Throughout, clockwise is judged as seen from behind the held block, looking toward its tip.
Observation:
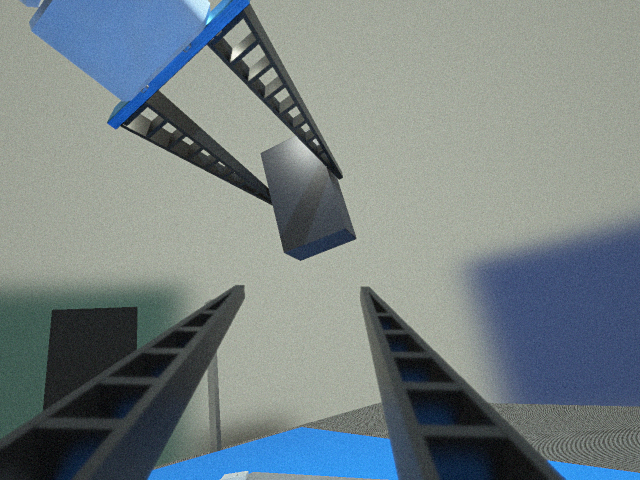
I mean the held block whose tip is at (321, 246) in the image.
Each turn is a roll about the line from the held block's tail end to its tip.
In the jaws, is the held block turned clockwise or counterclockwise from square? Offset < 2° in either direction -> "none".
counterclockwise

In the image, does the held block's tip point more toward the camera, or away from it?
toward

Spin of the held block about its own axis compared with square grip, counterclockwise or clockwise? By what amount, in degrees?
11° counterclockwise
